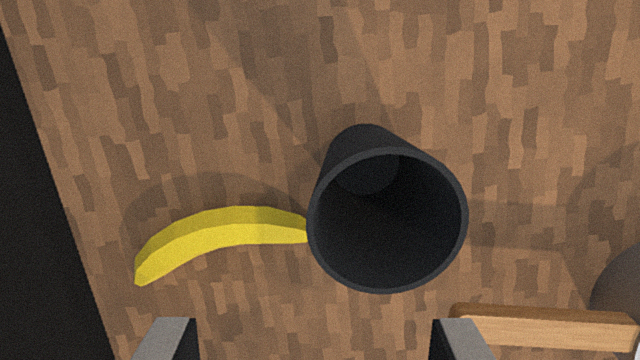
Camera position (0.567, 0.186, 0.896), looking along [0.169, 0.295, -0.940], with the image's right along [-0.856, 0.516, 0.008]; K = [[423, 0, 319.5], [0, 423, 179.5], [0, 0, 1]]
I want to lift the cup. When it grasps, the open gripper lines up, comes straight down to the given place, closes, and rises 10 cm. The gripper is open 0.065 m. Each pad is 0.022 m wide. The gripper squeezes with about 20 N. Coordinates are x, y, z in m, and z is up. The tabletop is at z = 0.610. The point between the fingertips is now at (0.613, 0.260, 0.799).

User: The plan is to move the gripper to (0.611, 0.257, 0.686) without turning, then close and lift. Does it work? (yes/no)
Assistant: yes
